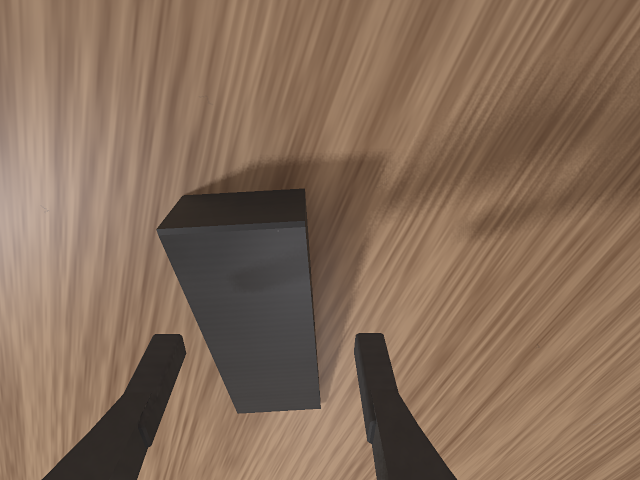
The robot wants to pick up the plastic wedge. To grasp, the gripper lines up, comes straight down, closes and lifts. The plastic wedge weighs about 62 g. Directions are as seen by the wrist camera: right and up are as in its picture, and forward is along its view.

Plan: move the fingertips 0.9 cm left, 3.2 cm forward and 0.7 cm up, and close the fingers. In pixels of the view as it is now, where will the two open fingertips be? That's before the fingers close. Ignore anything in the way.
(193, 301) and (323, 301)

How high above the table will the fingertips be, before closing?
0.6 cm

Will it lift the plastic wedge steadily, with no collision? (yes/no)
yes

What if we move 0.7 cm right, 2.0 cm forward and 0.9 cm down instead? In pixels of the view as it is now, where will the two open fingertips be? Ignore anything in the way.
(225, 352) and (367, 351)

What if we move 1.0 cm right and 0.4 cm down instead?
(219, 356) and (388, 354)

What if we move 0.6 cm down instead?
(185, 363) and (354, 361)

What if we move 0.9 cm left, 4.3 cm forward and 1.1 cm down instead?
(202, 340) and (322, 340)

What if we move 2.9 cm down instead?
(184, 443) and (354, 440)

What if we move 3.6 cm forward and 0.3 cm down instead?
(220, 325) and (345, 324)

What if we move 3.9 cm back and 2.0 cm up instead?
(103, 298) and (374, 298)
